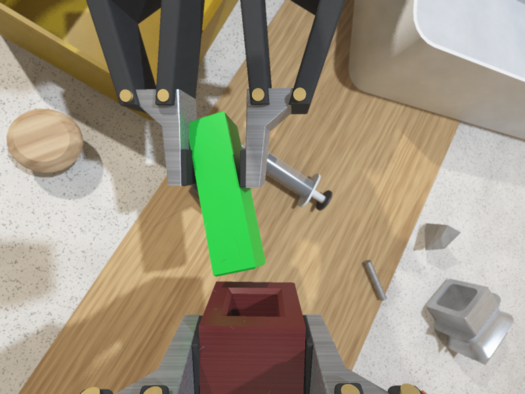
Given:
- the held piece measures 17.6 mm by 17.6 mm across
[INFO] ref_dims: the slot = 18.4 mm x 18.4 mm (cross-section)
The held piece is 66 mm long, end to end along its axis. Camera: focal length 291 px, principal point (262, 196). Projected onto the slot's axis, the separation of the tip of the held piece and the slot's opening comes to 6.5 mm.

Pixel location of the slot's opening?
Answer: (254, 300)

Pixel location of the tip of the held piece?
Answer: (241, 270)

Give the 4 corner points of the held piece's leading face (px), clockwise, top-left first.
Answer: (216, 276), (230, 271), (264, 264), (254, 269)

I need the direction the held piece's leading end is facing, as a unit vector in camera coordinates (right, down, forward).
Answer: [0.21, 0.96, -0.17]

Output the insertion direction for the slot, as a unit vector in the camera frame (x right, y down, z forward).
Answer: [-0.02, 0.99, 0.13]

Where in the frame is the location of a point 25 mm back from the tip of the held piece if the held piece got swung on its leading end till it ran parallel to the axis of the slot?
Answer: (241, 210)

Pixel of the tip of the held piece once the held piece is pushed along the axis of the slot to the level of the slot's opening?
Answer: (241, 285)

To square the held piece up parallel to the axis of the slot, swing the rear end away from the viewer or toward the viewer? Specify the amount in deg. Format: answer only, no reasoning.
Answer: 18° toward

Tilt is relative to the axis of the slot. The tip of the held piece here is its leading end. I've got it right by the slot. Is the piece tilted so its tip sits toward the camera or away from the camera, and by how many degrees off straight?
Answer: Tip toward the camera, 18°

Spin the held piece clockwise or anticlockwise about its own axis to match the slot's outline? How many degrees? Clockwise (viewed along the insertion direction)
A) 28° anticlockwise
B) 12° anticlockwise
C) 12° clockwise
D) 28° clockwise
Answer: B

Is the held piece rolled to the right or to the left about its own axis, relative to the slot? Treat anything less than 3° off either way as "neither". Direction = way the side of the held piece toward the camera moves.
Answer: left

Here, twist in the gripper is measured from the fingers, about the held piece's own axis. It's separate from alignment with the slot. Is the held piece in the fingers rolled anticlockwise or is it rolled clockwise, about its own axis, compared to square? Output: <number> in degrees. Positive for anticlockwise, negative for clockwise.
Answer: -8

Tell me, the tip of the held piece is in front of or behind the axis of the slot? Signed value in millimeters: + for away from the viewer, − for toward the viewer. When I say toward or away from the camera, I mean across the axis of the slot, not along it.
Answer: 13

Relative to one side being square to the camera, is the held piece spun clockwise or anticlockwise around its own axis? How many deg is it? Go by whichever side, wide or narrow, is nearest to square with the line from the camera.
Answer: 19° clockwise
